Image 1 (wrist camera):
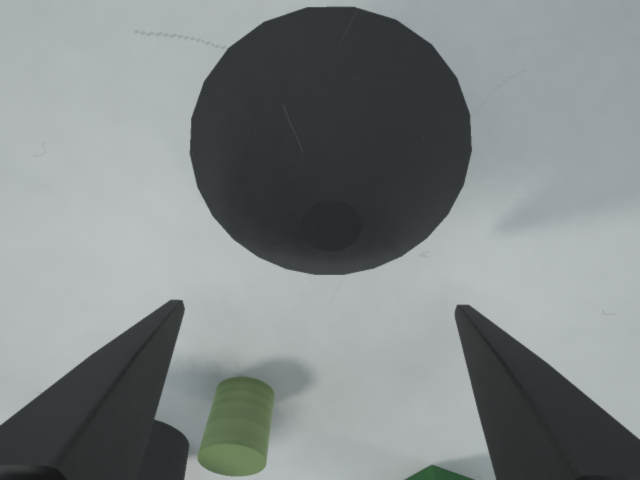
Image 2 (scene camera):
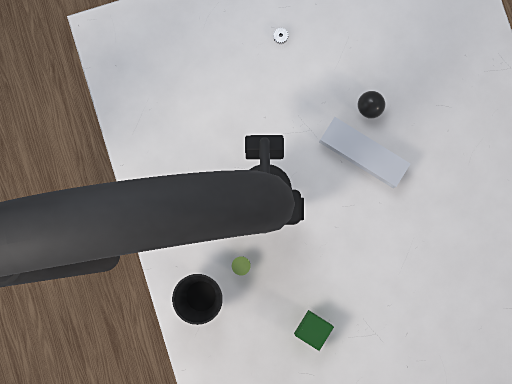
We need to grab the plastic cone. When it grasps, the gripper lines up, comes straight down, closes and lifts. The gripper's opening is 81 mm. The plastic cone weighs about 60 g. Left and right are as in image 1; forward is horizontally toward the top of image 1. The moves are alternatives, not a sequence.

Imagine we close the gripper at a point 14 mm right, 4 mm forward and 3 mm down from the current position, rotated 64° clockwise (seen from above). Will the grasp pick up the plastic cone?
No

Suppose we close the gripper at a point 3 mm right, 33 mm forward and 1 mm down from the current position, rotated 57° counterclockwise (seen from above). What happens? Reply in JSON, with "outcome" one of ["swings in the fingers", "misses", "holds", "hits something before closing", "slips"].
{"outcome": "slips"}

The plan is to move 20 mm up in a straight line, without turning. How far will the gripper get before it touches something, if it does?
All the way

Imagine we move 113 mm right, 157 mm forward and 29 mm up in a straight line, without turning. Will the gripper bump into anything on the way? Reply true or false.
false
